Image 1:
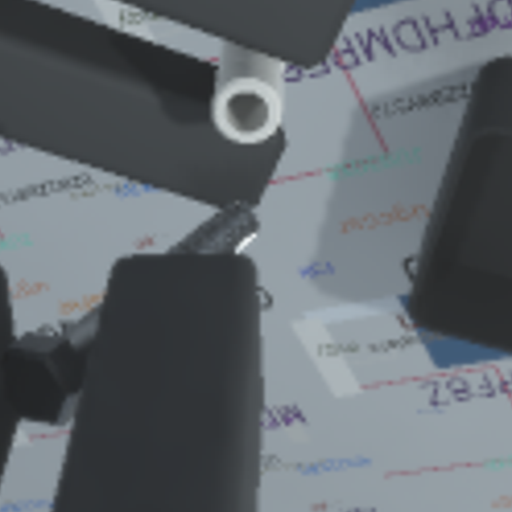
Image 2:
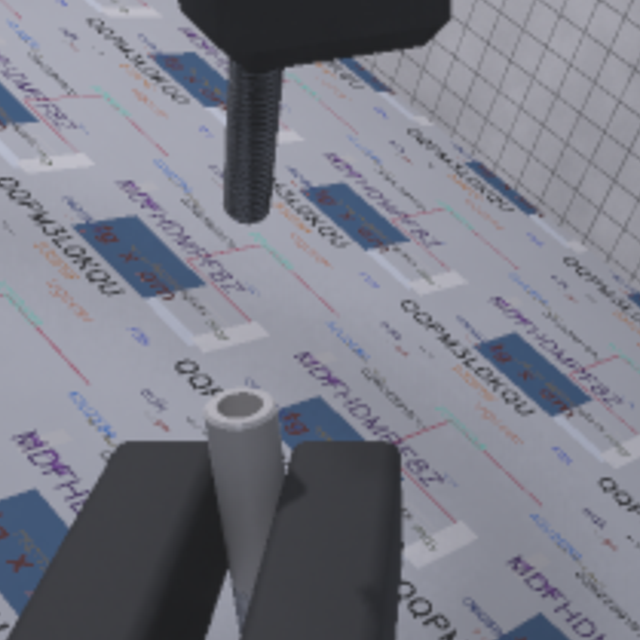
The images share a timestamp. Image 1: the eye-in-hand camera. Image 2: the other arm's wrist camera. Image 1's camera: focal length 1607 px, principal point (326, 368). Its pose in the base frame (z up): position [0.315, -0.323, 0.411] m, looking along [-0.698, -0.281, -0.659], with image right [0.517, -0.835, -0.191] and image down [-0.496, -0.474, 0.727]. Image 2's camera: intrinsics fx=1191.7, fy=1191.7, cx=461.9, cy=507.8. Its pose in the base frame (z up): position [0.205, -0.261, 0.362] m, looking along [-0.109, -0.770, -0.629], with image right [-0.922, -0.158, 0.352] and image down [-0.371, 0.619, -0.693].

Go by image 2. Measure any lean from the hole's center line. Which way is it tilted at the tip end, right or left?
left
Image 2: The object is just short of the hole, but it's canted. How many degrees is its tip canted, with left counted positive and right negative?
+7°
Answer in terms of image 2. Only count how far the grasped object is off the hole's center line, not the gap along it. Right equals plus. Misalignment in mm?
3 mm
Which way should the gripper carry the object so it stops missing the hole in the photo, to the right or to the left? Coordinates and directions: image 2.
It should carry it to the left.
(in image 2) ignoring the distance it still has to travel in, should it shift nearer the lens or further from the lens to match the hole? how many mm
nearer the lens, 1 mm
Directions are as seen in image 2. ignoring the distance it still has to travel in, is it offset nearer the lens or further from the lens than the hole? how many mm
further from the lens, 1 mm
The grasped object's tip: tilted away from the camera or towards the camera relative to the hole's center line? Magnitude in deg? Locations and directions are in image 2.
Away, 26°
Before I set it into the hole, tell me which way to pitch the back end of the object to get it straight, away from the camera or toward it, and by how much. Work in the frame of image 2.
Away from the camera by 26°
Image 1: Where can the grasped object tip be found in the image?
(241, 221)
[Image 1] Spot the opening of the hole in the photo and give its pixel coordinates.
(246, 112)
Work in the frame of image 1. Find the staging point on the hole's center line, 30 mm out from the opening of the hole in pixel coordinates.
(232, 246)
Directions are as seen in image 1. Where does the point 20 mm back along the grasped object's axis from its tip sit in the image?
(116, 321)
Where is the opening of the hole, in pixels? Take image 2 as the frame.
(239, 405)
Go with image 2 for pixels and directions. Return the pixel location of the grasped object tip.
(246, 206)
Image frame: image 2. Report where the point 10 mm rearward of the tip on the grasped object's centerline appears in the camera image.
(252, 119)
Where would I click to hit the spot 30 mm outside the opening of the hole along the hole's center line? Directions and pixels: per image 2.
(194, 77)
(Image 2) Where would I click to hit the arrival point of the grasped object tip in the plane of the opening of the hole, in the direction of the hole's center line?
(269, 397)
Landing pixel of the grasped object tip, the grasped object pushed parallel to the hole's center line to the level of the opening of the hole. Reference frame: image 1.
(249, 140)
